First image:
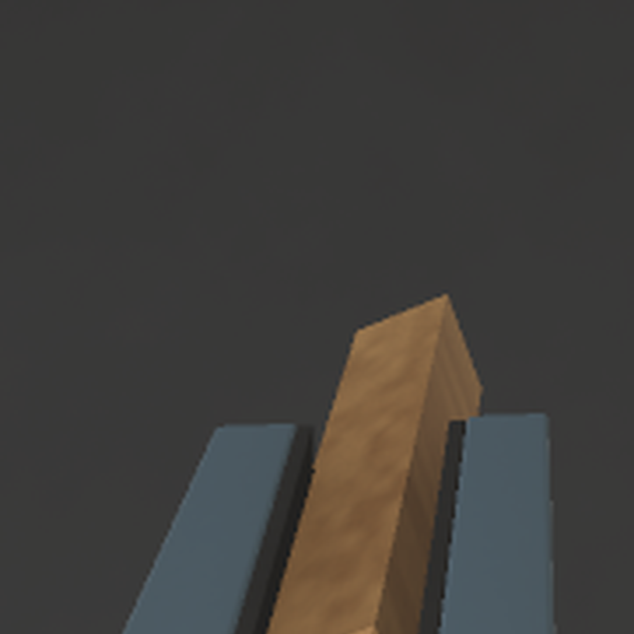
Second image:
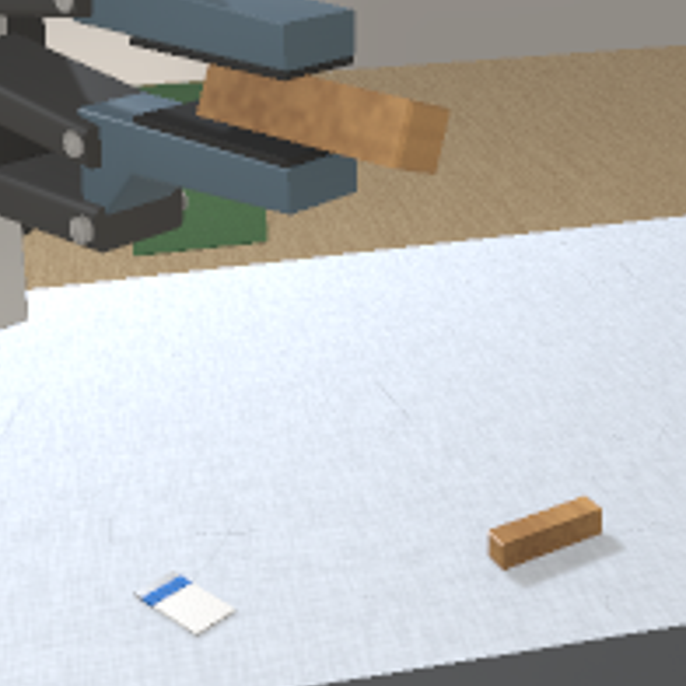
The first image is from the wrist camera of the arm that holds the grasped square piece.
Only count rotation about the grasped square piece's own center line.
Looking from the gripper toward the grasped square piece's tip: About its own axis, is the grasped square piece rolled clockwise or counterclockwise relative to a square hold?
Counterclockwise

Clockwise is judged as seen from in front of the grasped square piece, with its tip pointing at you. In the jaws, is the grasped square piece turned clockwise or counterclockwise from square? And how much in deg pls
Clockwise, 20 degrees
